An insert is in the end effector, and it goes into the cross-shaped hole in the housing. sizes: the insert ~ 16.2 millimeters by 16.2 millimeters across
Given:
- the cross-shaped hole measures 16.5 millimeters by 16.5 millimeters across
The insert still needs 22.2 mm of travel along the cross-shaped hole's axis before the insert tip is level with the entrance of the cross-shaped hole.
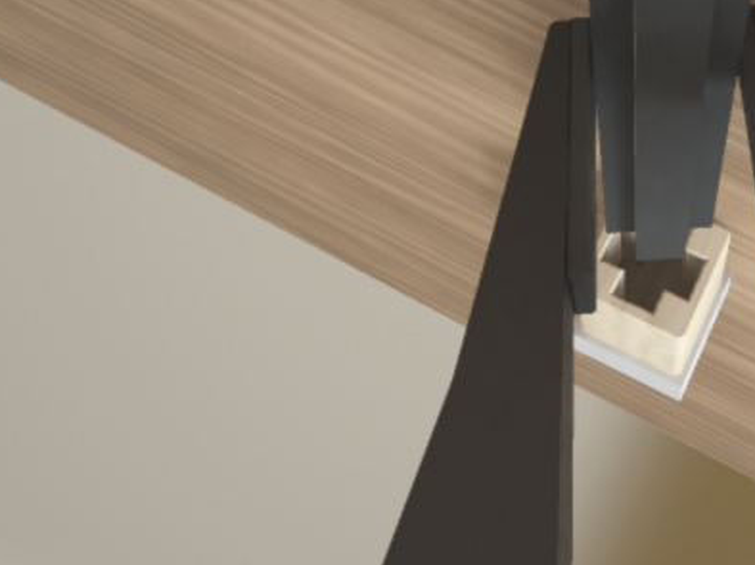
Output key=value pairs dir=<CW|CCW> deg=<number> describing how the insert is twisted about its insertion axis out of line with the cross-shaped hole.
dir=CCW deg=29
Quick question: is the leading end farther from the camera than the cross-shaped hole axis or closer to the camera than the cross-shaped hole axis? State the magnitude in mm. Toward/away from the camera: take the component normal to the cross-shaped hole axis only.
0.9 mm farther
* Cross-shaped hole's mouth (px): x=653, y=258
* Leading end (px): x=657, y=207
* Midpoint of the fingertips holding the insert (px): x=662, y=27
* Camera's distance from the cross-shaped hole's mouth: 18.8 cm
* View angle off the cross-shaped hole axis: 18°
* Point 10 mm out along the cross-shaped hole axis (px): x=654, y=239
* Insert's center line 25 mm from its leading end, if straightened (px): x=660, y=140
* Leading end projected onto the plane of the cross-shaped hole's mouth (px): x=655, y=253
